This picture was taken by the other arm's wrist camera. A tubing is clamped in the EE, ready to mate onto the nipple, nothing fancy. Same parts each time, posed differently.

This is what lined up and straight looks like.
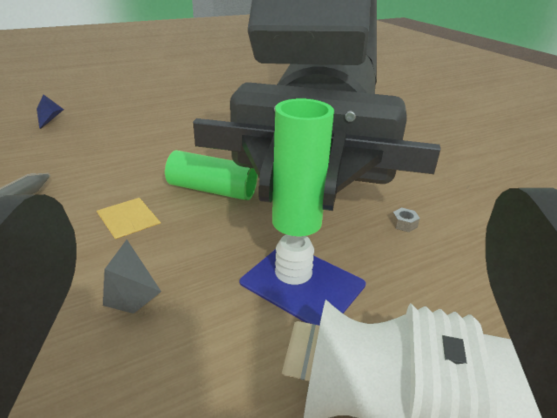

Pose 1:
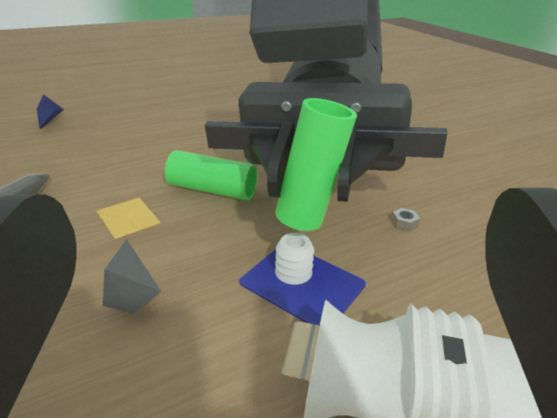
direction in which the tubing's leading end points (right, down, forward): [-0.21, 0.84, 0.49]

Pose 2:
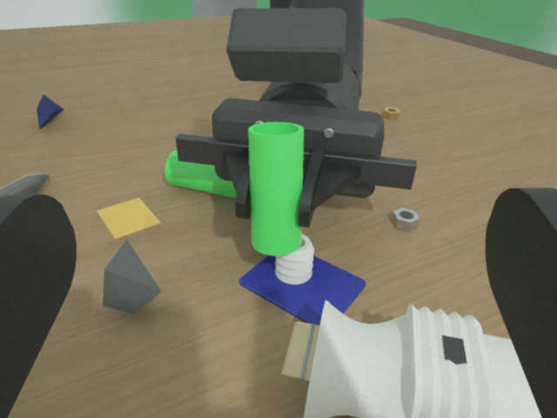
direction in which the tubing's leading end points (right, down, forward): [0.00, 0.91, 0.42]

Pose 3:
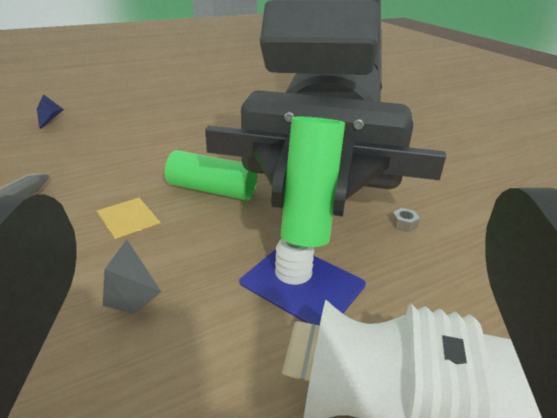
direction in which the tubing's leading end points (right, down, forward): [-0.09, 0.95, 0.29]

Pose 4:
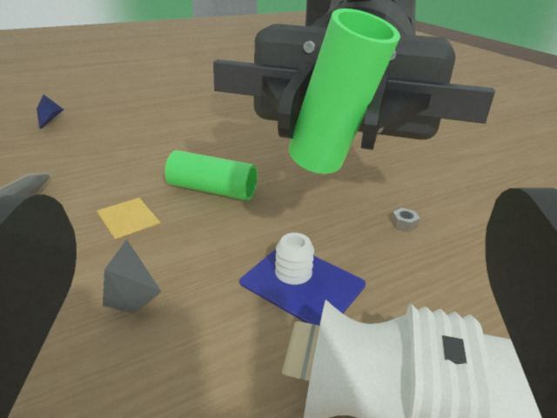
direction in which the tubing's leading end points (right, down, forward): [-0.24, 0.69, 0.69]

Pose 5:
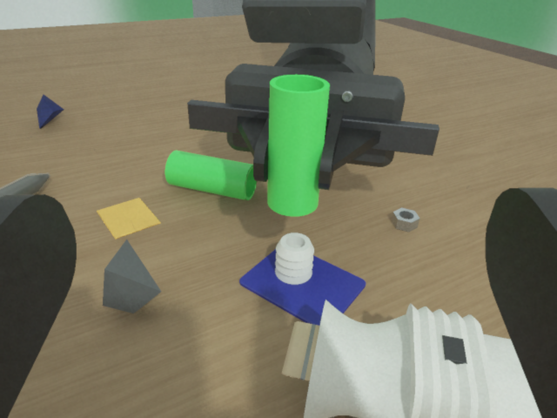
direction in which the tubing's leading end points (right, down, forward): [-0.03, 0.84, 0.54]

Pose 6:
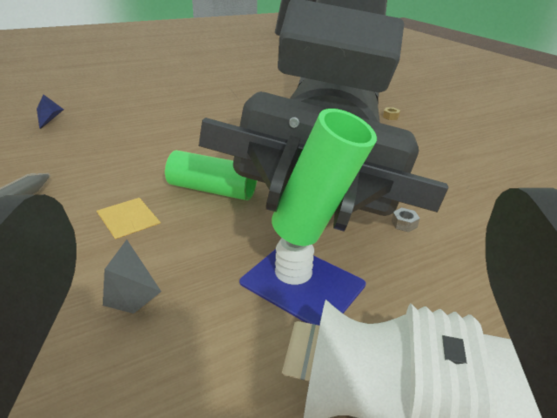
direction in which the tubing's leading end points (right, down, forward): [-0.32, 0.70, 0.63]

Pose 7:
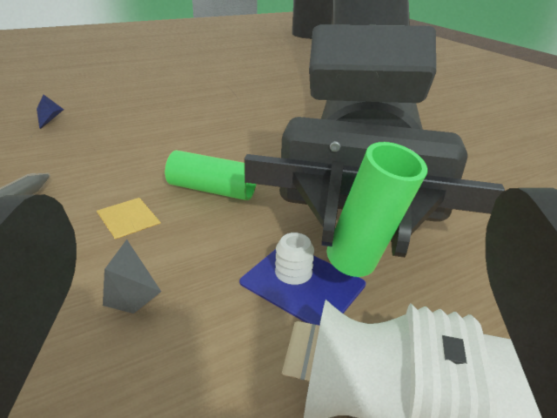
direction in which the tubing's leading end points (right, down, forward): [-0.19, 0.73, 0.66]
